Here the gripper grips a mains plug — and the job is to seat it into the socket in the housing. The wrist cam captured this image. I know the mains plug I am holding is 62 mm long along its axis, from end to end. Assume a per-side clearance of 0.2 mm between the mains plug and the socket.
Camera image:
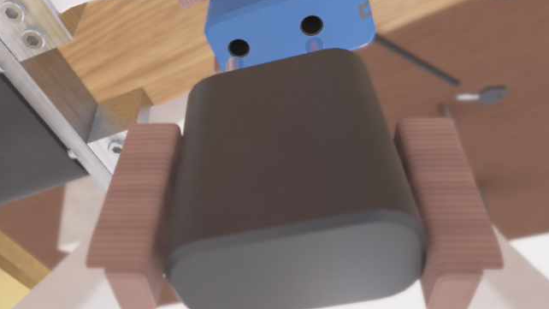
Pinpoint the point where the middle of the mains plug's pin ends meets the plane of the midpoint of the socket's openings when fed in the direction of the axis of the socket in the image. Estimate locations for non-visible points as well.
(274,36)
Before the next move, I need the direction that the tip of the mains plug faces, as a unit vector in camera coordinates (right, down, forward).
[-0.01, -0.66, 0.75]
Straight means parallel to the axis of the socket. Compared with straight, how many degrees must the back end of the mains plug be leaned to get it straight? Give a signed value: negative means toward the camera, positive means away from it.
+2.8°
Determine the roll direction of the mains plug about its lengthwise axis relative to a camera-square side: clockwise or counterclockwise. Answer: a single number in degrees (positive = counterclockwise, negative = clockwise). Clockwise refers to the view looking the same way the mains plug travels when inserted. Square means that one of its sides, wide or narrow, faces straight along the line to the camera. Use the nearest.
8.0
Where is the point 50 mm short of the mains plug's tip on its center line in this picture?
(289,213)
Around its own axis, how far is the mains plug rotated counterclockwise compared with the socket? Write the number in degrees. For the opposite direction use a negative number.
-6.1
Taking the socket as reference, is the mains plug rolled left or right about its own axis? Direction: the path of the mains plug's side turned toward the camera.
right
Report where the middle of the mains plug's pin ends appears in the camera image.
(274,54)
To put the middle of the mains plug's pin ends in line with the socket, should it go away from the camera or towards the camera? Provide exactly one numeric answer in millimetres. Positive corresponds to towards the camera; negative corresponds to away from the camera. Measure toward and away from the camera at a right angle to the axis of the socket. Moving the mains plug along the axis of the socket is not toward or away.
-0.2
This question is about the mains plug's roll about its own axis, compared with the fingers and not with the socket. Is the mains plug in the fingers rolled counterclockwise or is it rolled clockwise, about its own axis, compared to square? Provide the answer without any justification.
counterclockwise
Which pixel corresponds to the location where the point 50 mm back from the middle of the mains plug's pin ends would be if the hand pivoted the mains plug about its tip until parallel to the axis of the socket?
(275,223)
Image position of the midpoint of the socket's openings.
(274,37)
